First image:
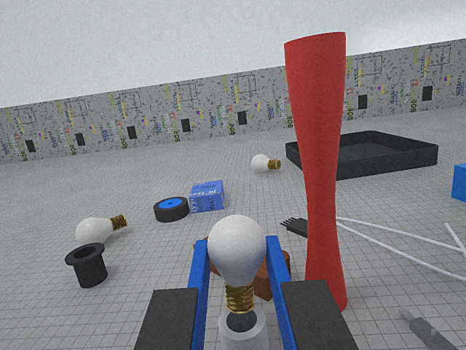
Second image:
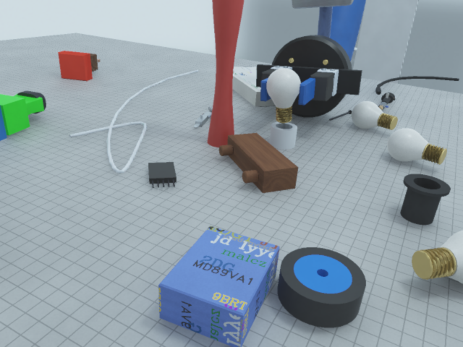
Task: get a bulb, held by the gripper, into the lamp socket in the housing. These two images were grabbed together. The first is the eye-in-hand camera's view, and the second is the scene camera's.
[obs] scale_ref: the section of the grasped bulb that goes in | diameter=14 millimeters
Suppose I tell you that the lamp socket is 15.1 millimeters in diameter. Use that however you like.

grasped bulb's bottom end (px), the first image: (240, 305)
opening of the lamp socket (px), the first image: (241, 319)
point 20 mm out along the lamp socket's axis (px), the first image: (236, 285)
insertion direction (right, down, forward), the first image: [0.14, 0.95, 0.30]
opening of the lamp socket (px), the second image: (284, 126)
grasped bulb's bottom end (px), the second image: (283, 119)
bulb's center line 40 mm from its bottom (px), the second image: (283, 74)
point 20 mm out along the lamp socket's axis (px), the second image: (286, 103)
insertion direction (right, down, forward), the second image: [-0.06, 0.89, 0.44]
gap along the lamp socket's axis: 6.2 mm
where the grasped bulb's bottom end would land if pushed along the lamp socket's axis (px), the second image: (283, 126)
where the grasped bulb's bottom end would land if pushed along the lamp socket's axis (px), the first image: (242, 316)

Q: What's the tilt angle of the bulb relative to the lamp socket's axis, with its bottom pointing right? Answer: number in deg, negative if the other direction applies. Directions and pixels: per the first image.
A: -5

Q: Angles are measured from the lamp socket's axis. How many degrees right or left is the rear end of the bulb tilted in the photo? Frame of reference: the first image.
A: 5° right.

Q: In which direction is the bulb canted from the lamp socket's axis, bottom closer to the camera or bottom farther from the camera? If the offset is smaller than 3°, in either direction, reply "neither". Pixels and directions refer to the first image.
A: closer

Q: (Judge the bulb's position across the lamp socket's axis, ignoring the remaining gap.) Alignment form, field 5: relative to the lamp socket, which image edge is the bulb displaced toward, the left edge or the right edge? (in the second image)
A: Left edge
